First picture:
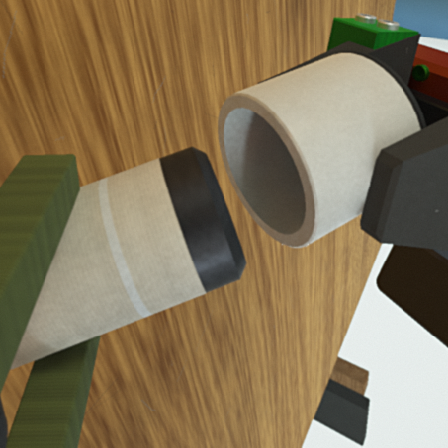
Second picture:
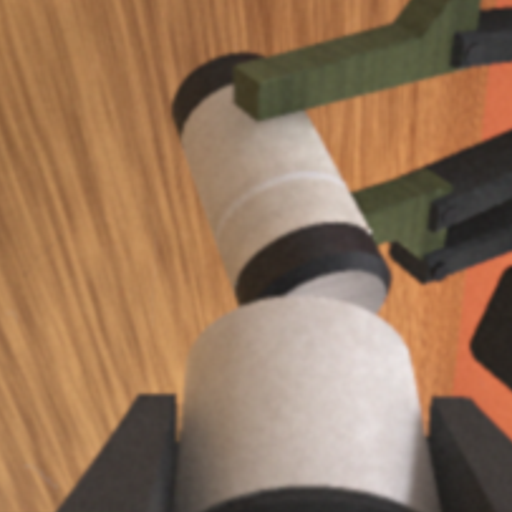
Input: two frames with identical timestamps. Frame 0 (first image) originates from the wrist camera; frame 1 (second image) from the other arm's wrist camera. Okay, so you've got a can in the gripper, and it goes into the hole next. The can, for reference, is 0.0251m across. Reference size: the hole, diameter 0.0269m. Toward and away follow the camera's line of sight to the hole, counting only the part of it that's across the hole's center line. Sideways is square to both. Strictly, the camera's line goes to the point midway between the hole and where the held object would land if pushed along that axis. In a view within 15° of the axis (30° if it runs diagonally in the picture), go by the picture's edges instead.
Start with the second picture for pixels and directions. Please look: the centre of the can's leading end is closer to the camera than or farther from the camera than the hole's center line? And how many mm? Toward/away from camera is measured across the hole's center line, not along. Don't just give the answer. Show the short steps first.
The second picture: leading end at (324, 313), hole at (297, 373)
The first picture: leading end at (225, 207), hole at (260, 171)
Let g be the gap along the axis, d the offset away from the second picture's camera, and s the offset to the right in the second picture
s ≈ 4.8 mm
In the second picture it looks 8.8 mm out along the axis: 0.79 g - 0.62 d + 0.02 s = 8.8
In the first picture it looks 3.1 mm across the axis (down is positive): -0.69 d + 0.73 s = 3.1
Solving: g = 11.5 mm, d = 0.6 mm
Final answer: farther, 0.6 mm
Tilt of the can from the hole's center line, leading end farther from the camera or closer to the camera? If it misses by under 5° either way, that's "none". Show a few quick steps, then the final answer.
Leading end at (324, 313)
50 mm back along its center line: (234, 110)
If it were straight, that would be at (307, 133)
The difference has a component of 37.2 px closer to the camera
At about 3.99 px/mm, that's 37.2 / 3.99 = 9.3 mm
Its back end leans asin(9.3 / 50) = 11° that way, so its leading end points farther from the camera
Final answer: farther
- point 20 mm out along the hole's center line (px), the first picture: (172, 212)
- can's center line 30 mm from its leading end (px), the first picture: (67, 266)
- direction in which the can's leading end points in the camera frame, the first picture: [0.94, -0.34, 0.08]
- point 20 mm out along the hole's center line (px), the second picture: (291, 274)
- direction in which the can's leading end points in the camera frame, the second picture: [0.29, 0.65, -0.70]
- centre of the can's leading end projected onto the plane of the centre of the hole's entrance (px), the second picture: (330, 374)
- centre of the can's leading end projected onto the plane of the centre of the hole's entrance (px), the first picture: (275, 182)
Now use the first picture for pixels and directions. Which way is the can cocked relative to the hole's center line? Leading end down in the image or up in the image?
down
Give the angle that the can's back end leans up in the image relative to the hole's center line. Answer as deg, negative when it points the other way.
5
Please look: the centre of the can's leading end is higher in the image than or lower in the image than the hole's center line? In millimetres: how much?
lower, 3.2 mm
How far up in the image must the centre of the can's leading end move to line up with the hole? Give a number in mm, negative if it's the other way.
3.2
